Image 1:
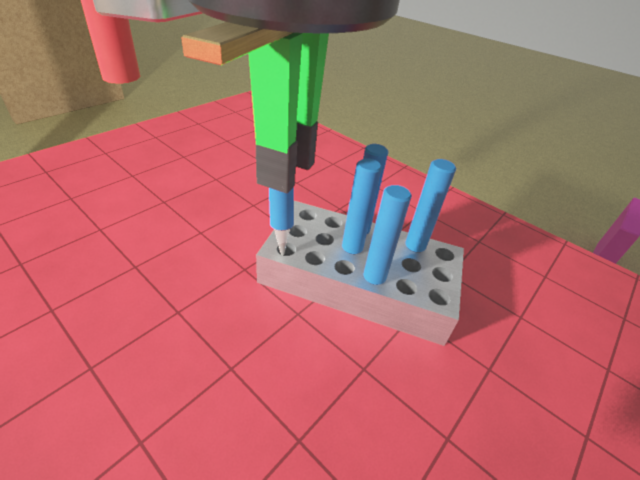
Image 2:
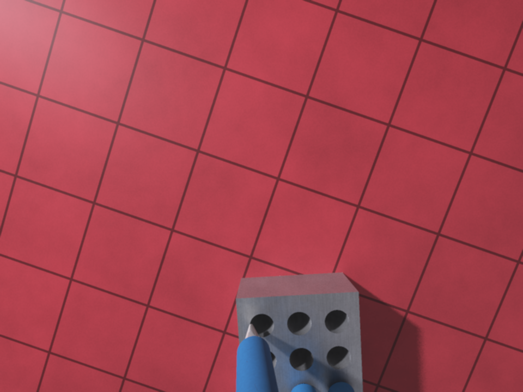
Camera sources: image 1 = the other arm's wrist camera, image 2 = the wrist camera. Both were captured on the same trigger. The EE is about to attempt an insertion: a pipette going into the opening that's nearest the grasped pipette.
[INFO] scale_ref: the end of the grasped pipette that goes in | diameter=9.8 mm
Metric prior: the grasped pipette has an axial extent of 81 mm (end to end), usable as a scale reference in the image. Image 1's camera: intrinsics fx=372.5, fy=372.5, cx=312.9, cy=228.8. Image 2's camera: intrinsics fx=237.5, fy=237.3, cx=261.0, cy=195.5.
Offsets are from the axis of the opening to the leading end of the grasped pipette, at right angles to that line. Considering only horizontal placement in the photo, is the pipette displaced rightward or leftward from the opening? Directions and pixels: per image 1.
It's displaced leftward.
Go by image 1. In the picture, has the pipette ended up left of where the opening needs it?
Yes
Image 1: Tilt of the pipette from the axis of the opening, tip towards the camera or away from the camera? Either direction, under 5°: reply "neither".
Towards
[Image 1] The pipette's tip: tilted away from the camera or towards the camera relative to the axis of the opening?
Towards
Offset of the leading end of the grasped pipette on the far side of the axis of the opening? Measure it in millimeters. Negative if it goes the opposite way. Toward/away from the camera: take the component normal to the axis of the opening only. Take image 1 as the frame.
-4.8
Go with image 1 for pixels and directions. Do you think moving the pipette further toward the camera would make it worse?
Yes
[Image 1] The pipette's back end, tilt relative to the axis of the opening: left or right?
Left
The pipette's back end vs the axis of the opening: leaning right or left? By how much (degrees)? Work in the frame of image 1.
Left, 2°
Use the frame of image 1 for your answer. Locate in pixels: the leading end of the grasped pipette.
[282, 254]
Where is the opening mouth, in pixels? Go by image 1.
[286, 249]
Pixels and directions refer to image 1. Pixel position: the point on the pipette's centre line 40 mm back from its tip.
[281, 195]
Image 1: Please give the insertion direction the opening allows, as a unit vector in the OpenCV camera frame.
[-0.08, 0.76, 0.65]
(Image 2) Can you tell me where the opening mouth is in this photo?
[261, 325]
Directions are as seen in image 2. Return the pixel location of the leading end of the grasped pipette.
[251, 325]
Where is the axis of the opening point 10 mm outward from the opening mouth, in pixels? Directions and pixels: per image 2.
[261, 338]
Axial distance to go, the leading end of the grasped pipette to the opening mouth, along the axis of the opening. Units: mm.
0.3 mm
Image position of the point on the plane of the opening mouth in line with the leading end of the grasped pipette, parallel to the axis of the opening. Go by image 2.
[251, 325]
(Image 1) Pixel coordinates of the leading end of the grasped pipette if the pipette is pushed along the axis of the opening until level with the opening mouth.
[282, 254]
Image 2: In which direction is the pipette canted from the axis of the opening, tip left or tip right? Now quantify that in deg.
Left, 6°
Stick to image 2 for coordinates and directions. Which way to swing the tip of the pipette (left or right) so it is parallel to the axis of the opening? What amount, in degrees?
Right, 6°
